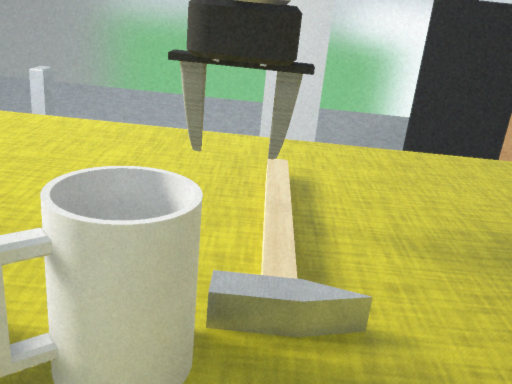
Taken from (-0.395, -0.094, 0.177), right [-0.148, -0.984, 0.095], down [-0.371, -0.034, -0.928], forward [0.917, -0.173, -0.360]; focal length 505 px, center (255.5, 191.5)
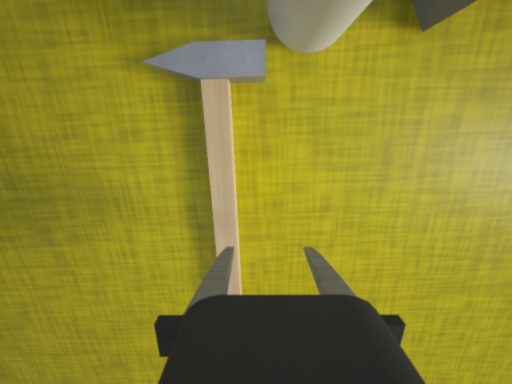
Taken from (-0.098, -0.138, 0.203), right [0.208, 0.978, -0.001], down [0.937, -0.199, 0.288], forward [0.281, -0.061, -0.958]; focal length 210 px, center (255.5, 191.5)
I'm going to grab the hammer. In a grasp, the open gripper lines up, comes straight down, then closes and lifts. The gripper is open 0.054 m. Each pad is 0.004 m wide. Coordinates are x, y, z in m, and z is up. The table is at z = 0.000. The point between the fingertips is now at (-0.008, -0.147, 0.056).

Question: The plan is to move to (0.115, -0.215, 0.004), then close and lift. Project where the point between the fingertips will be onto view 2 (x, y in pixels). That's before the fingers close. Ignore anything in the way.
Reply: (230, 322)

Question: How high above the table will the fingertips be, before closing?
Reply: 0.004 m

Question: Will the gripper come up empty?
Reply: Yes

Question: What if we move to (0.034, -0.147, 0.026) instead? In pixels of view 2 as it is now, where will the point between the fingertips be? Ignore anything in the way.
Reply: (275, 268)

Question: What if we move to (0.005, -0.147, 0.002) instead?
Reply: (268, 230)

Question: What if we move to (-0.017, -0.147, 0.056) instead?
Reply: (266, 237)

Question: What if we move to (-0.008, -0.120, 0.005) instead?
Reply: (292, 215)

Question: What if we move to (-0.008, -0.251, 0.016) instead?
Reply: (165, 245)

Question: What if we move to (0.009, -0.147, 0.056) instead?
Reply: (273, 266)
